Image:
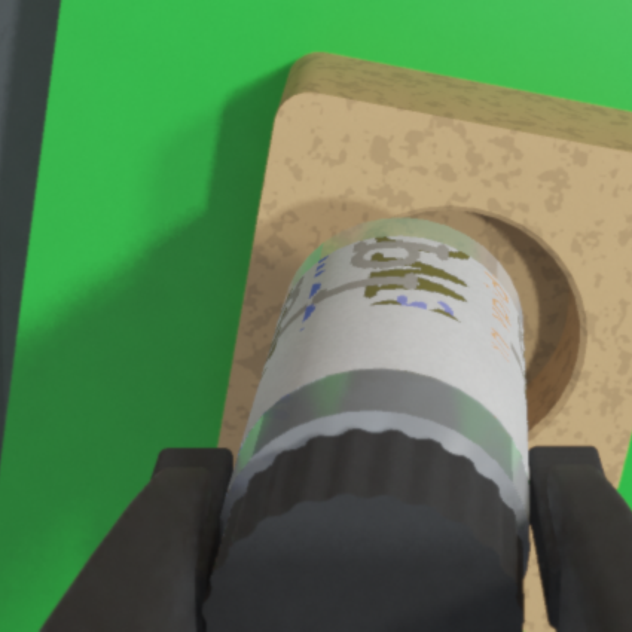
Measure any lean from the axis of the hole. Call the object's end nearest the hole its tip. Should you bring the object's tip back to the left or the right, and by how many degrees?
The left, 4.2°
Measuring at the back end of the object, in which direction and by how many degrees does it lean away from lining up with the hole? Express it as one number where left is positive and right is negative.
+4.2°
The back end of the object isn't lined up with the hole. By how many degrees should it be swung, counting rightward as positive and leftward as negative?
+4.2°
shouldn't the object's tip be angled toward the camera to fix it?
no
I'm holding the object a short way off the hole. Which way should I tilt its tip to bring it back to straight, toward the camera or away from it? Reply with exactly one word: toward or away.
away
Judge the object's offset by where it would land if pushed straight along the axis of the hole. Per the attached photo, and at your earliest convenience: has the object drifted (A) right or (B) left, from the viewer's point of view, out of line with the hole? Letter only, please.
B
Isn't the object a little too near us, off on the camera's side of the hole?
Yes
